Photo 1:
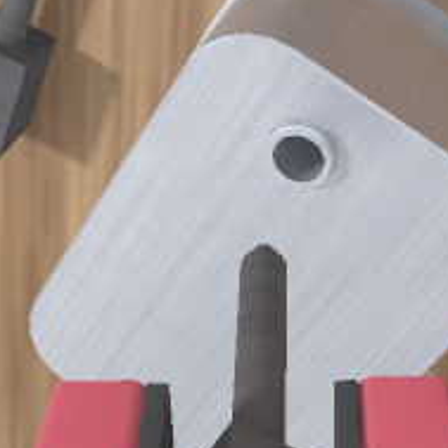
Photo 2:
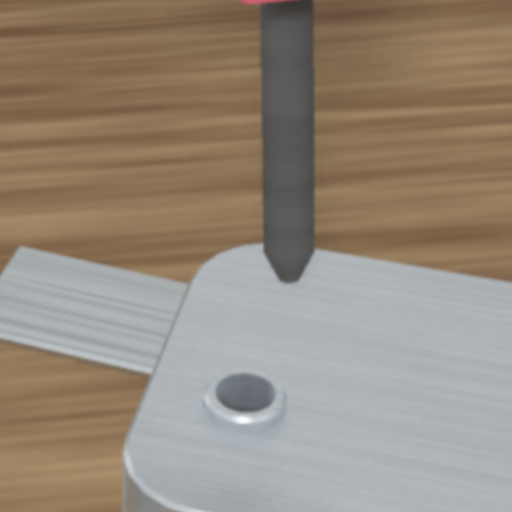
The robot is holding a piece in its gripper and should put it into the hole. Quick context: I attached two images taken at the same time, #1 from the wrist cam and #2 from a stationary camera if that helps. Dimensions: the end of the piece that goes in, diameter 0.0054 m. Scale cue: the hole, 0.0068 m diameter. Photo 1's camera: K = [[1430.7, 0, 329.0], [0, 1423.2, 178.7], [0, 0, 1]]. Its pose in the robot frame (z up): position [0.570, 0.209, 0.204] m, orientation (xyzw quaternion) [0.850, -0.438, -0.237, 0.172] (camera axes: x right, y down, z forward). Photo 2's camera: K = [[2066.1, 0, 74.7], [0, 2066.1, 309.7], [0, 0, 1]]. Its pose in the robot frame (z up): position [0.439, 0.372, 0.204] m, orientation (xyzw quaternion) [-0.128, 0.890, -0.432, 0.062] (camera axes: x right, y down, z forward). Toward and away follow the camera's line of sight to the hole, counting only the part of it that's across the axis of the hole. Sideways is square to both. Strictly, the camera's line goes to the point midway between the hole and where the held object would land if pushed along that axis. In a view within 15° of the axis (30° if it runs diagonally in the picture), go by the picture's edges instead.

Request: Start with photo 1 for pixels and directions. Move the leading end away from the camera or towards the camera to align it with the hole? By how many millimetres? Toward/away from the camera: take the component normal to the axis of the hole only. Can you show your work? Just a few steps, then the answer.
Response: Photo 1: leading end at (264, 251), hole at (298, 159)
Photo 2: leading end at (289, 279), hole at (245, 392)
Let g be the gap along the axis, d the offset away from photo 1's camera, and s the offset to the right in photo 1
s ≈ 1.7 mm
In photo 1 it looks 11.6 mm out along the axis: 0.56 g + 0.83 d - 0.01 s = 11.6
In photo 2 it looks 12.5 mm out along the axis: 0.76 g - 0.04 d + 0.65 s = 12.5
Solving: g = 15.2 mm, d = 3.7 mm
So: towards, 3.7 mm

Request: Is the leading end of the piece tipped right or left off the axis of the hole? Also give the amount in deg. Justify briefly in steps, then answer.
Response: Leading end at (264, 251)
30 mm back along its center line: (258, 422)
If it were straight, that would be at (177, 411)
The difference has a component of 76.7 px right
At about 9.9 px/mm, that's 76.7 / 9.9 = 7.7 mm
Its tail end leans asin(7.7 / 30) = 15° that way, so its leading end points left
So: left, 15°
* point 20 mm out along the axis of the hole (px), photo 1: (251, 244)
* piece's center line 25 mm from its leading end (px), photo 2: (287, 54)
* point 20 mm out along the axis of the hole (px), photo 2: (255, 248)
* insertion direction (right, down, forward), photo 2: [0.00, 0.79, 0.62]
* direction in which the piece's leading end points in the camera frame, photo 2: [0.05, 0.92, 0.38]
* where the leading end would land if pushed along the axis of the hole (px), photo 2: (280, 386)
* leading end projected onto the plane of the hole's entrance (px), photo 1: (298, 186)

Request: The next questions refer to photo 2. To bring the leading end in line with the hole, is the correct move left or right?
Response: left

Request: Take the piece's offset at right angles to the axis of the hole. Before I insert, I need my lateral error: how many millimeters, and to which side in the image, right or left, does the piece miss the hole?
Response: 3.8 mm, right

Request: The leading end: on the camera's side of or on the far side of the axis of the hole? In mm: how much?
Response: far side, 1.5 mm

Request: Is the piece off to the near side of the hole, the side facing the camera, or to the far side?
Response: far
